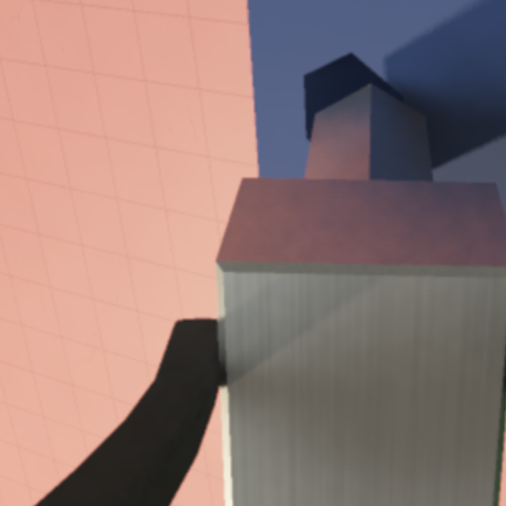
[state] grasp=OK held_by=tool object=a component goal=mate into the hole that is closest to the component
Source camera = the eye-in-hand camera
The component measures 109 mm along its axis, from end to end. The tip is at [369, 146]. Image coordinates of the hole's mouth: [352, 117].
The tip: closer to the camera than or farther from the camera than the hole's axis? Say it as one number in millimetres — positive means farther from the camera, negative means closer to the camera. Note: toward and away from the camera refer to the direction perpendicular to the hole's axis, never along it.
-5.4
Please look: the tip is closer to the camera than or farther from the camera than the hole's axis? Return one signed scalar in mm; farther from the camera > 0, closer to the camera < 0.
-5.4
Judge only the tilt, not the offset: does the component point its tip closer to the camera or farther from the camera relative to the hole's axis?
farther
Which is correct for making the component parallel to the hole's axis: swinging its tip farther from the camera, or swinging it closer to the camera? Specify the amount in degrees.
closer, 30 deg
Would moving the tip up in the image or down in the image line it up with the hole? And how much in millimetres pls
up, 6.8 mm
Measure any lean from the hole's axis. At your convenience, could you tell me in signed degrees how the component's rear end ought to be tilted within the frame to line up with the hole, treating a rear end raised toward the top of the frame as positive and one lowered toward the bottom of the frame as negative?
+13°
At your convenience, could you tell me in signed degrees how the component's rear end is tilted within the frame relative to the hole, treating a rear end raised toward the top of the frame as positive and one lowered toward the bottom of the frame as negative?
-13°
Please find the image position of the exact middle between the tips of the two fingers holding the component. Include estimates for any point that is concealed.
[365, 332]
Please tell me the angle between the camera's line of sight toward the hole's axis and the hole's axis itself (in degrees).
39 deg
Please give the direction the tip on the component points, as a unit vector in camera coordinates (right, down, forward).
[0.01, -0.46, 0.89]
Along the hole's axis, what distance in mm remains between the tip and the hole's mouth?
6.6 mm
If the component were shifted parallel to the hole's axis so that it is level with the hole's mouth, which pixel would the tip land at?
[386, 135]
